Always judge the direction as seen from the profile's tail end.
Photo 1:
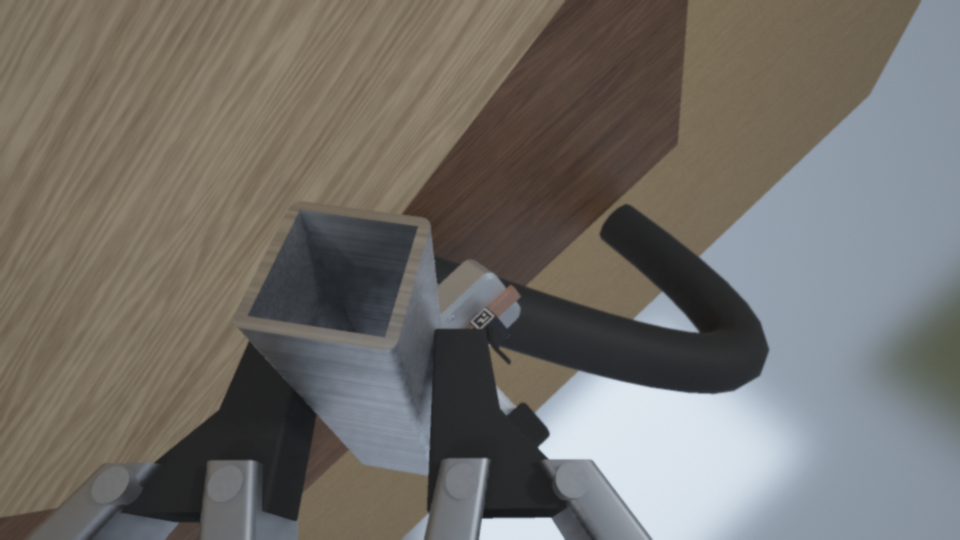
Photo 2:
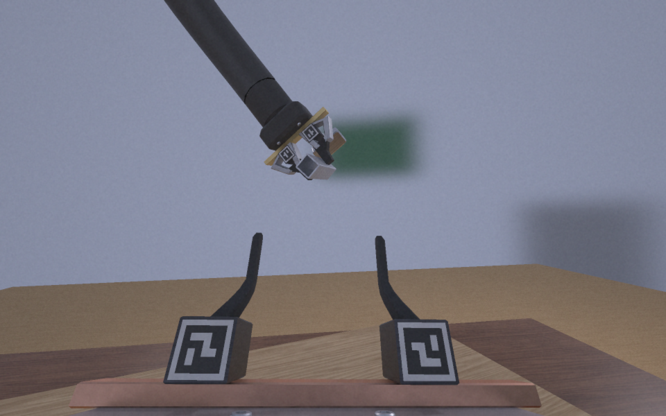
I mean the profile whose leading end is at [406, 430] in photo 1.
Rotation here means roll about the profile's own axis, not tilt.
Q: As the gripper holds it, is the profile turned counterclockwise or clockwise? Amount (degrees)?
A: 10° clockwise

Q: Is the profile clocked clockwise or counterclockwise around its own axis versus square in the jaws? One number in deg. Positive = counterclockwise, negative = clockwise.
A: -10
